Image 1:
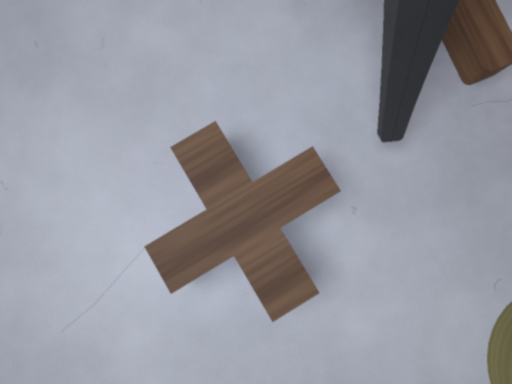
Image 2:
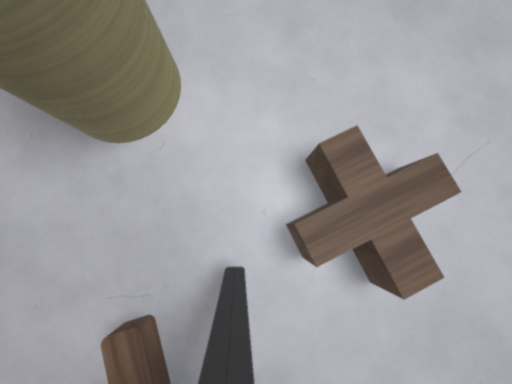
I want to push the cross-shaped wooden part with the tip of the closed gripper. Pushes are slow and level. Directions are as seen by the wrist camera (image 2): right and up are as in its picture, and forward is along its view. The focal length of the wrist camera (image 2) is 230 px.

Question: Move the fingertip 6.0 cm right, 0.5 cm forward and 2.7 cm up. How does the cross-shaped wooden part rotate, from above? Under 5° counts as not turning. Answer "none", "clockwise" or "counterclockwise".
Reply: none

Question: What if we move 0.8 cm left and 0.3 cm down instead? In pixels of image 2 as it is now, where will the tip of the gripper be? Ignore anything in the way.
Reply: (220, 275)

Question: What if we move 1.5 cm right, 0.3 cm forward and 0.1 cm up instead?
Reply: (262, 266)
